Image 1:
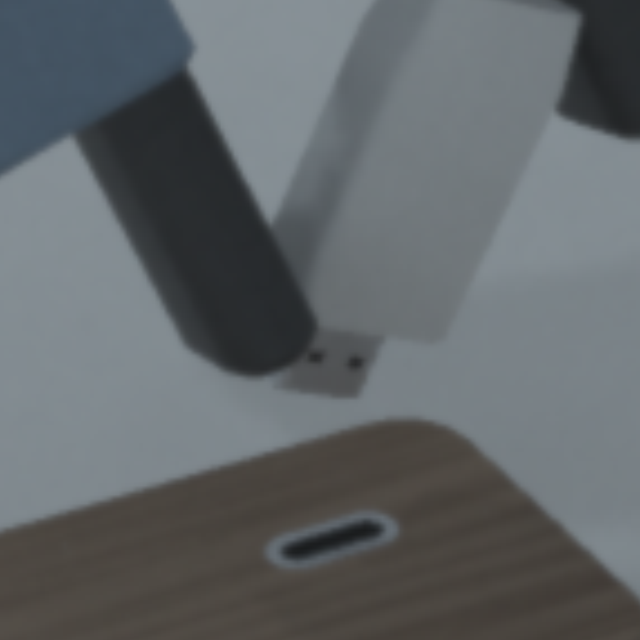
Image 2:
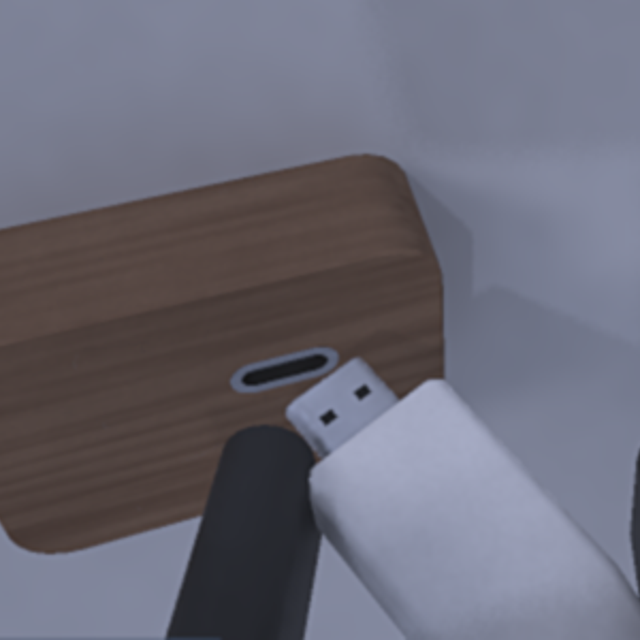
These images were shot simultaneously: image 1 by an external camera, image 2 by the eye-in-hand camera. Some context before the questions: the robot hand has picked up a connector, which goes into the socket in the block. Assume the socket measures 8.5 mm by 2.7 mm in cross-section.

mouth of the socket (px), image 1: (332, 540)
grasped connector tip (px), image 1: (311, 388)
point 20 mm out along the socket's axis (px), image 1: (323, 307)
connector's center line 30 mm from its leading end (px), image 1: (471, 37)
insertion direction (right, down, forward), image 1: [-0.03, 0.80, 0.60]
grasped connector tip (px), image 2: (323, 385)
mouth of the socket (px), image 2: (285, 369)
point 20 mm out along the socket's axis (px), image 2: (327, 558)
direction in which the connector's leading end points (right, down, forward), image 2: [-0.67, -0.59, 0.44]
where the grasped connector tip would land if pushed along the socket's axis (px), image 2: (304, 312)
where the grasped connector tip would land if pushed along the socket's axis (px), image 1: (315, 480)

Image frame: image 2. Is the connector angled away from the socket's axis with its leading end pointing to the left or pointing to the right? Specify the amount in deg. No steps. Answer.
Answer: left, 24 deg

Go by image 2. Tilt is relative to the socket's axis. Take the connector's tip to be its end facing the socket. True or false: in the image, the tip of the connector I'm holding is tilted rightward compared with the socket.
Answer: False

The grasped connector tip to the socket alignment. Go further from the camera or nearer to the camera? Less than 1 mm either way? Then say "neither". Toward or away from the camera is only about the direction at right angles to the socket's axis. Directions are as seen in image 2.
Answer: further

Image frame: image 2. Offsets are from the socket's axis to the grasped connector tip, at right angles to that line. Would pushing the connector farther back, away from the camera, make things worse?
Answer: No

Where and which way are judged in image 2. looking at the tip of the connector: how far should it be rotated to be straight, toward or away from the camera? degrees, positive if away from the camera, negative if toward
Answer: +7°

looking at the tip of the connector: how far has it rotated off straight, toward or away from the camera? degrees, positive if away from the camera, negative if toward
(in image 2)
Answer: -7°
